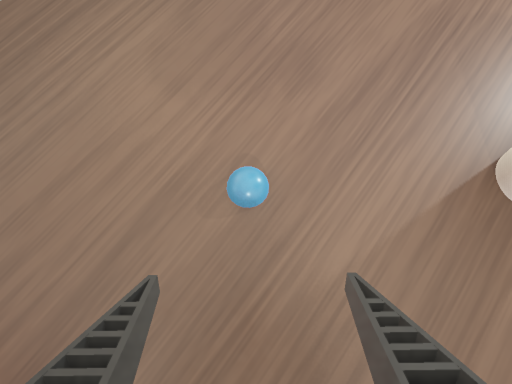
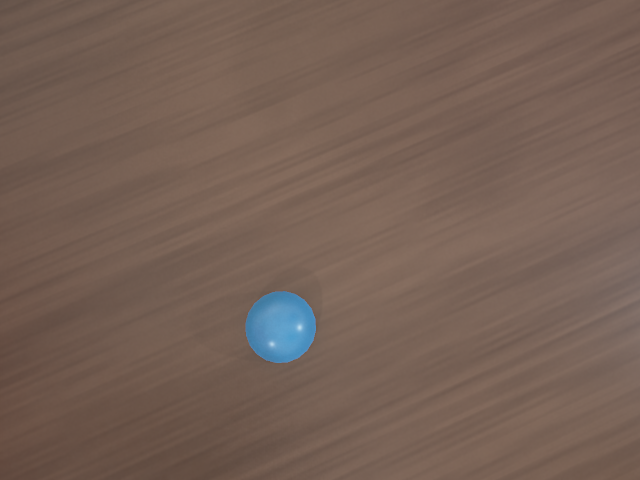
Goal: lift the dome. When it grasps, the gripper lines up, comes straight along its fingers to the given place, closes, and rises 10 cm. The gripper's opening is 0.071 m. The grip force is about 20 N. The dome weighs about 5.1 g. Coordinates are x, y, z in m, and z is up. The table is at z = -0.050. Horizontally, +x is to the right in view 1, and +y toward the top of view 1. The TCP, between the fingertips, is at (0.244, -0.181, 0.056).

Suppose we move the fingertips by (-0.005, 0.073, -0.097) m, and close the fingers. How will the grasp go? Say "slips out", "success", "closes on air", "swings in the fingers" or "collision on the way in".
slips out
